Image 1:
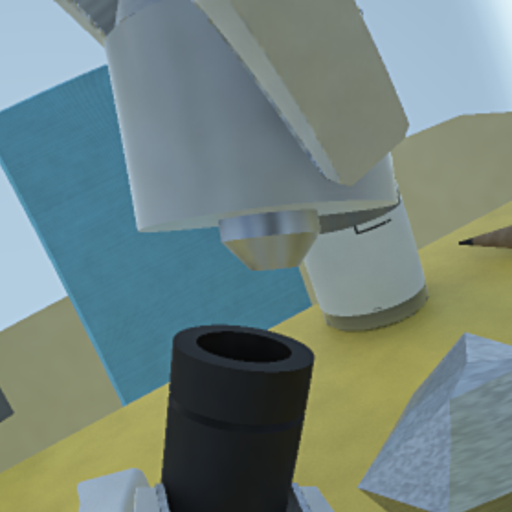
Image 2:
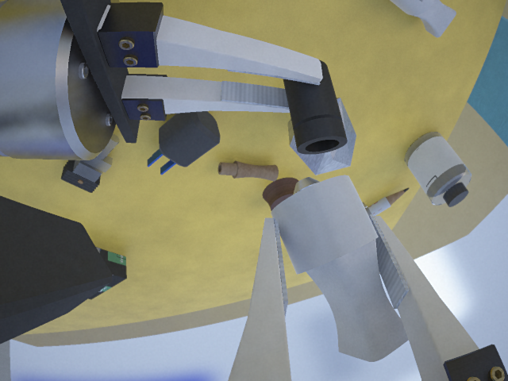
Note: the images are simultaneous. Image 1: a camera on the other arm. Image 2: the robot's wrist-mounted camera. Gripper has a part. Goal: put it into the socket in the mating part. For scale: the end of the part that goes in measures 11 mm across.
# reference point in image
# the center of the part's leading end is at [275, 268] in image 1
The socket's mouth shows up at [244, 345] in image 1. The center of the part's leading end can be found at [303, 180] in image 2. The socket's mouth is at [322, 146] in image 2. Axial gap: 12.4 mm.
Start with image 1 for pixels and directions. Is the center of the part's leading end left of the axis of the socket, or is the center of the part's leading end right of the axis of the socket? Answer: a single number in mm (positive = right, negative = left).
2.7

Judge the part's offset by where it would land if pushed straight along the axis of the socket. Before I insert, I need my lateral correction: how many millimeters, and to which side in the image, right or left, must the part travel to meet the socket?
2.7 mm, left

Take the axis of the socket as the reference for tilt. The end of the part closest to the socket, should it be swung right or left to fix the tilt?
It should be swung left.

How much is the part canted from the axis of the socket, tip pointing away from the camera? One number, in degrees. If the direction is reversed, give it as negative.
-9

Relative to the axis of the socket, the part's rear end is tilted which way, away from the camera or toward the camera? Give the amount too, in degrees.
Away, 9°

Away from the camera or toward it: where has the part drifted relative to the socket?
Toward it

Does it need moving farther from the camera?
Yes.
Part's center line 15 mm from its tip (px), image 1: [254, 134]
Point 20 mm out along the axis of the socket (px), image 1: [258, 191]
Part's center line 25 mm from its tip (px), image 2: [334, 249]
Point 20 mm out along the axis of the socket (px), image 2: [332, 200]
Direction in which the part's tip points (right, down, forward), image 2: [-0.38, -0.89, 0.26]
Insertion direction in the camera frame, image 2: [-0.13, -0.98, 0.16]
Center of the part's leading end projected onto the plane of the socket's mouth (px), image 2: [297, 146]
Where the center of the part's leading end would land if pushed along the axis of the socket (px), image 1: [262, 374]

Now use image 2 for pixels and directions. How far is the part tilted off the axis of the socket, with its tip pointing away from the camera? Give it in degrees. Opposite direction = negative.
3
